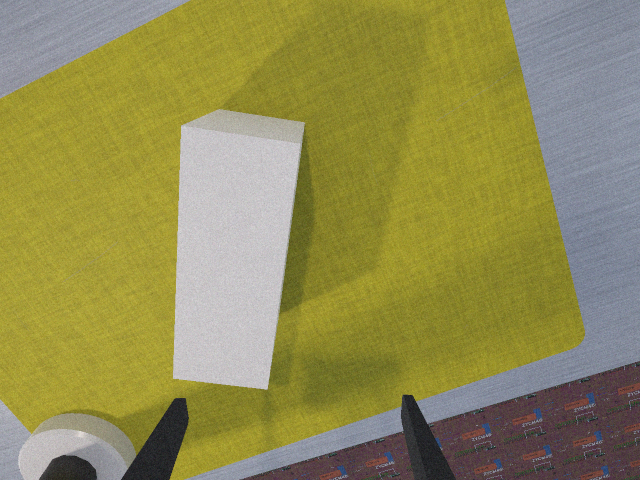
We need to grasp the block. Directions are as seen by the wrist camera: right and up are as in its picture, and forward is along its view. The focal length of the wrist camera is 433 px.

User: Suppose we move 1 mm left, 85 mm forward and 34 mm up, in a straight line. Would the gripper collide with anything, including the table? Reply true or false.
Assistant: true

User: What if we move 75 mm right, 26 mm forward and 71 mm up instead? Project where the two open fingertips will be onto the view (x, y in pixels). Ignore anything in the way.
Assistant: [381, 217] and [565, 215]

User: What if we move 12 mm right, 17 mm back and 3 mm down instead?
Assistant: [208, 435] and [448, 432]
